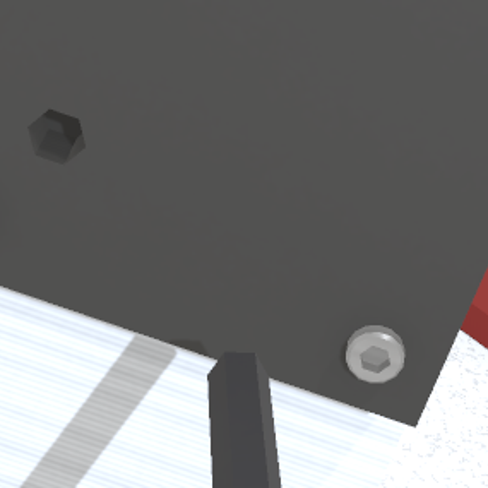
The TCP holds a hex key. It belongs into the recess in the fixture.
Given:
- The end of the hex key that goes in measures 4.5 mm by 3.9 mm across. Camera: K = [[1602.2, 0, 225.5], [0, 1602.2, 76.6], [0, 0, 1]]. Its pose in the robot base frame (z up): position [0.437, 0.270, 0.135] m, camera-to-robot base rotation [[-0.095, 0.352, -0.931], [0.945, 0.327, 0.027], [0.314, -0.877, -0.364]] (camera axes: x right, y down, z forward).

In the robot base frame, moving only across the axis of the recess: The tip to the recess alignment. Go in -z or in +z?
+z

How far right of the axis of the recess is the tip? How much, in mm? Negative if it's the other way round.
18.2

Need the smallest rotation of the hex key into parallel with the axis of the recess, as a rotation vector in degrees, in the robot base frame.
[0, 3, -7]

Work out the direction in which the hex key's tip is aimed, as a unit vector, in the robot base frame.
[-0.99, -0.12, -0.06]

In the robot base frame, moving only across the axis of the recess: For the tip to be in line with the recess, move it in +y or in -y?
-y

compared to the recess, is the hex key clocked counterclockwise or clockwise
counterclockwise

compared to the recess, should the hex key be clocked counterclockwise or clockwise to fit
clockwise

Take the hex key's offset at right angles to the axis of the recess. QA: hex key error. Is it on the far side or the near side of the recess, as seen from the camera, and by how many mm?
Far side, 8.4 mm

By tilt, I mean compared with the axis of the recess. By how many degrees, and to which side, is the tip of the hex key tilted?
7° to the left

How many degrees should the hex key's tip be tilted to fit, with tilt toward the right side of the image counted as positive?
7°

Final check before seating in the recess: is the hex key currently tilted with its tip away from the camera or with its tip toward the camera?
It is tilted with its tip 3° away from the camera.
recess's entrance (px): [56, 137]
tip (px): [237, 374]
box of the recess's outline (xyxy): [28, 110, 85, 163]
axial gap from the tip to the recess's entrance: 11.4 mm
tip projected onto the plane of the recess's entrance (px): [250, 298]
